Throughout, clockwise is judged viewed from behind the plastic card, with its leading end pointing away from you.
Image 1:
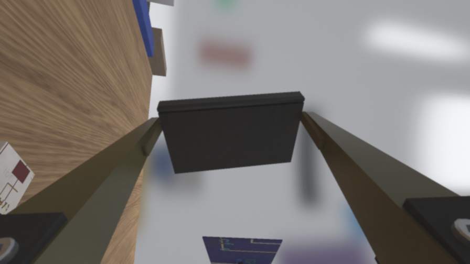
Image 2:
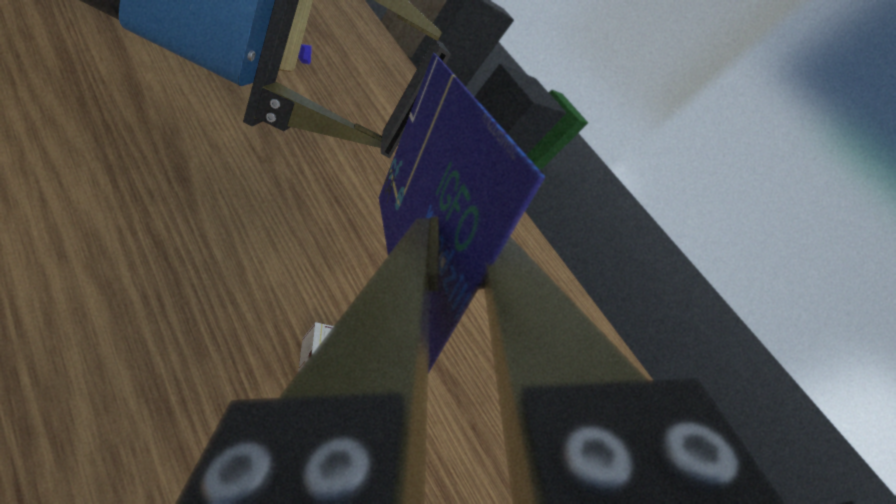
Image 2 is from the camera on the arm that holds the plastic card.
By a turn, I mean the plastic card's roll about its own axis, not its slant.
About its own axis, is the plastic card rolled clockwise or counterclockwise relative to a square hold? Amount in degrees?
27° clockwise
